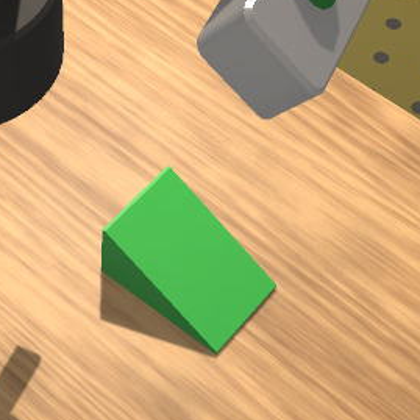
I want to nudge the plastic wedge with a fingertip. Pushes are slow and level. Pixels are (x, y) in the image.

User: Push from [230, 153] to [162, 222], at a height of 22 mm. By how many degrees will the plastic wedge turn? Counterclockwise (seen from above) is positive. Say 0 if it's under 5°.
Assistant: 25
